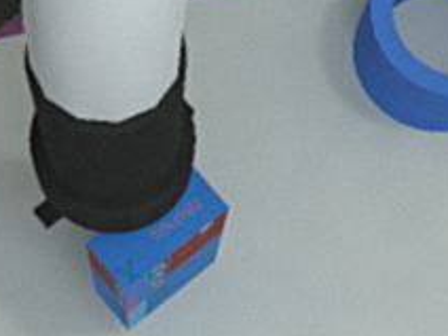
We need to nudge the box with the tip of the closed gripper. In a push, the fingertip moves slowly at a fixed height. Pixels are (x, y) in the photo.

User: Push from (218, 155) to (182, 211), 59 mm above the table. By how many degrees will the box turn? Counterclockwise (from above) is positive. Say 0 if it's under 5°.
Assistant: 0
